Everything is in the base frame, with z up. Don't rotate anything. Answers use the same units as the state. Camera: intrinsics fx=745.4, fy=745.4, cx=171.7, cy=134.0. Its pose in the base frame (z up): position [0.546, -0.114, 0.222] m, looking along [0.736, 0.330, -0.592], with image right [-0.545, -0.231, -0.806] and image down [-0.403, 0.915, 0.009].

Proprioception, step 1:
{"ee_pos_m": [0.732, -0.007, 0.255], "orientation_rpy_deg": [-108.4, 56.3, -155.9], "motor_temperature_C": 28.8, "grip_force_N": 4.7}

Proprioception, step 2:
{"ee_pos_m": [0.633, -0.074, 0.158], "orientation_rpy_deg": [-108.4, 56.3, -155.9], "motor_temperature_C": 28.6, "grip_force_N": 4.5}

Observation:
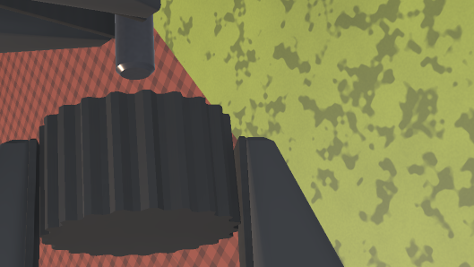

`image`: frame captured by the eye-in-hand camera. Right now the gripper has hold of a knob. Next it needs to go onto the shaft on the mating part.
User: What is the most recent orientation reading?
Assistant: [-108.4, 56.3, -155.9]
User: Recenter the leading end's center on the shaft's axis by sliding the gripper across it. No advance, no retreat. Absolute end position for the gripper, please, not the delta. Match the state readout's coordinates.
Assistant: [0.632, -0.075, 0.159]
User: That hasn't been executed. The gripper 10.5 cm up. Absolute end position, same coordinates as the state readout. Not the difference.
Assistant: [0.633, -0.074, 0.263]
